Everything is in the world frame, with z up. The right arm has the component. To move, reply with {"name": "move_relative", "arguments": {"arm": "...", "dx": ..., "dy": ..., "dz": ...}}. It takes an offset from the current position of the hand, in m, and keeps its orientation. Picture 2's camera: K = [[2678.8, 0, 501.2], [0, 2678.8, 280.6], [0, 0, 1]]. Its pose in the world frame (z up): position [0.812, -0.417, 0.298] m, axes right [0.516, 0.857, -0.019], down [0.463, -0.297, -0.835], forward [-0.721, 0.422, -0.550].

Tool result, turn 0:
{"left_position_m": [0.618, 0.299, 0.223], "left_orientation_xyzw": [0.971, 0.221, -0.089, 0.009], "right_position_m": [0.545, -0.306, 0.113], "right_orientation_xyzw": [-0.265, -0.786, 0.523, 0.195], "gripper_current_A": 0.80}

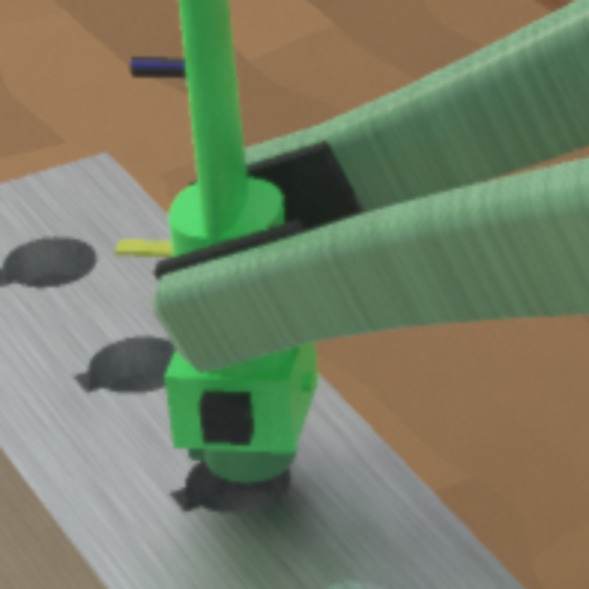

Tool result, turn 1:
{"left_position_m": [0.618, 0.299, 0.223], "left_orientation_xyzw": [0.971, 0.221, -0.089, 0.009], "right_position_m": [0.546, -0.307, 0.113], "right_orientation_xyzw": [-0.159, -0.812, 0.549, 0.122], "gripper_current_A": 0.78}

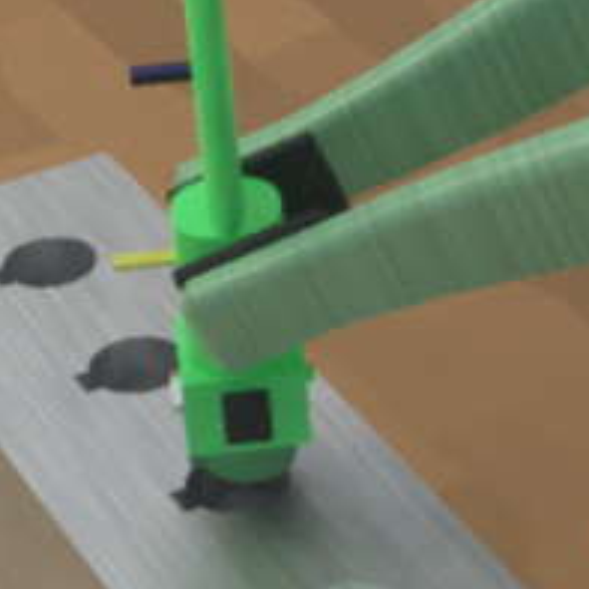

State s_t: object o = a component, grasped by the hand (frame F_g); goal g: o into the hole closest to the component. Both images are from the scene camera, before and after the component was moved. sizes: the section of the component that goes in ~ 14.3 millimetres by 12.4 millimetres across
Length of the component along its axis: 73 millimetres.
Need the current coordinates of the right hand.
[0.546, -0.307, 0.113]
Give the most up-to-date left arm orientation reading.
[0.971, 0.221, -0.089, 0.009]
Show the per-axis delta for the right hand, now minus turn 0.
[0.001, -0.001, 0.000]
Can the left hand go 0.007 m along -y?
{"name": "move_relative", "arguments": {"arm": "left", "dx": 0.000, "dy": -0.007, "dz": 0.000}}
